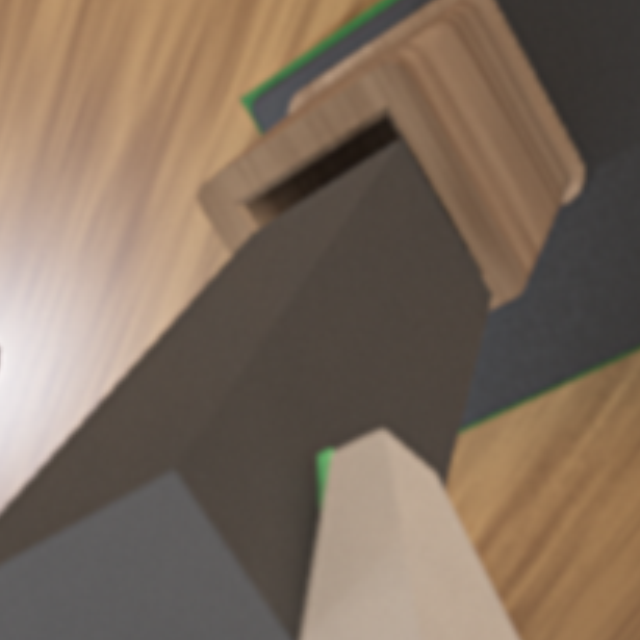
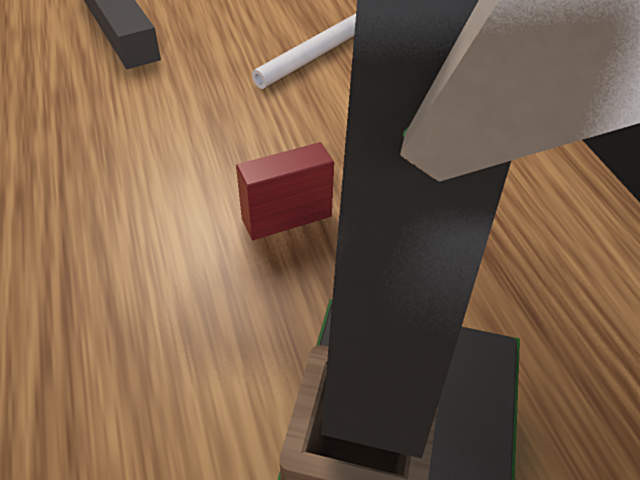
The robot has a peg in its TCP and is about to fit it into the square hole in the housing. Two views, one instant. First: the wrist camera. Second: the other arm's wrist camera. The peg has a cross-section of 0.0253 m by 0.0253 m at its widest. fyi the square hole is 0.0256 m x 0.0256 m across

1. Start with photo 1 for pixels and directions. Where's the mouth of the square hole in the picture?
(356, 238)

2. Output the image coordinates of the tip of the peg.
(371, 263)

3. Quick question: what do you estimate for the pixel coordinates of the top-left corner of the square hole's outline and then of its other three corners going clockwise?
(242, 206), (384, 115), (475, 272), (331, 349)

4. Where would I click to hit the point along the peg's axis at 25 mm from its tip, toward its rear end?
(342, 315)

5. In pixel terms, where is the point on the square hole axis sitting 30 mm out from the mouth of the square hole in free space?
(299, 310)

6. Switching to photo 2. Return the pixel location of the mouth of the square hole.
(363, 416)

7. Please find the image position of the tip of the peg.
(379, 403)

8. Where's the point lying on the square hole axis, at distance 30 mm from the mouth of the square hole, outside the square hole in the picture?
(373, 358)

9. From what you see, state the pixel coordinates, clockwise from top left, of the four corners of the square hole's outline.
(328, 365), (418, 385), (404, 474), (305, 450)

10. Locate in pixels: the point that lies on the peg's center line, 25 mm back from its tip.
(390, 343)

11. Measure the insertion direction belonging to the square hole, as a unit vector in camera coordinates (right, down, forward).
[-0.02, 0.66, 0.75]

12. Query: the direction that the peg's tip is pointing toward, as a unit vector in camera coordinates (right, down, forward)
[-0.04, 0.74, 0.68]

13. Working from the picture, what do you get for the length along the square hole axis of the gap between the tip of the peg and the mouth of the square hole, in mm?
5.4

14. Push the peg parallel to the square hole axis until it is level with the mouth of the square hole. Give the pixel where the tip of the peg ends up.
(377, 412)

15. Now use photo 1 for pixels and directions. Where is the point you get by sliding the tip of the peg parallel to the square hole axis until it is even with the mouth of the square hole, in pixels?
(379, 251)

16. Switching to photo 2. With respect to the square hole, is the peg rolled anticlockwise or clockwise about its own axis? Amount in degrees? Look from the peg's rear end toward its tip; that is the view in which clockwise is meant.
0°

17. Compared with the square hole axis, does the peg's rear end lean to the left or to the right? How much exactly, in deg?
0°

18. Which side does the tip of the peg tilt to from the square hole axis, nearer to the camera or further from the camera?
nearer

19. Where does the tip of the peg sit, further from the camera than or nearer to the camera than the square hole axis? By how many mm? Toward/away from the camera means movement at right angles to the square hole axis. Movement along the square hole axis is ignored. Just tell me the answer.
1.9 mm further

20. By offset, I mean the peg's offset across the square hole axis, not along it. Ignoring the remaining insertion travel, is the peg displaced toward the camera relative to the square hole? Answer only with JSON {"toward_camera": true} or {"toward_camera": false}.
{"toward_camera": false}

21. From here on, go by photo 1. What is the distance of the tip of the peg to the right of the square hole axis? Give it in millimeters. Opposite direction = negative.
+3.6

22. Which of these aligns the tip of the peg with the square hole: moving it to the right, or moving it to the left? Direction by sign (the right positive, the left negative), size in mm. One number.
-3.6

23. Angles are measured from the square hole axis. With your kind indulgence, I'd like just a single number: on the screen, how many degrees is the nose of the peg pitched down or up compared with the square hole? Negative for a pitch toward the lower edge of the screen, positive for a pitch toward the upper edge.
-4°

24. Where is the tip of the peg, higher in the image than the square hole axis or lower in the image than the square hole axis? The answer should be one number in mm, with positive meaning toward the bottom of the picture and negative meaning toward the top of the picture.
+1.6

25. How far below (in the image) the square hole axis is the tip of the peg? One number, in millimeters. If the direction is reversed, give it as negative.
+1.6
